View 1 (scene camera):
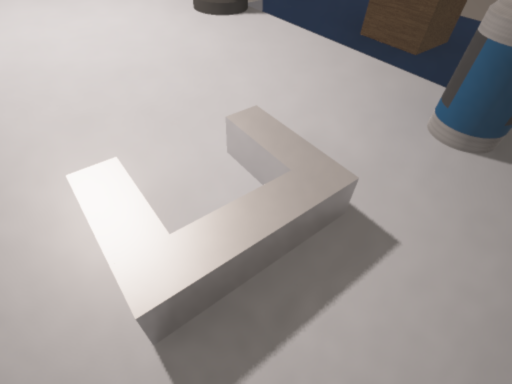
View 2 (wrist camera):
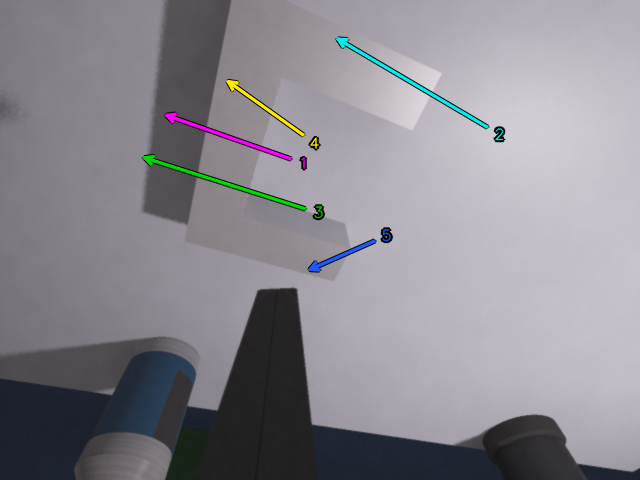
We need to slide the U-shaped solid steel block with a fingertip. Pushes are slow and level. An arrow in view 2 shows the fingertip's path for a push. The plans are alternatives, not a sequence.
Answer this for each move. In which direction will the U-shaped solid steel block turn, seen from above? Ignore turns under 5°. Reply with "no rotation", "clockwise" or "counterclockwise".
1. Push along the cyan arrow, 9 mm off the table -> counterclockwise
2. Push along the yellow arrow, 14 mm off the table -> counterclockwise
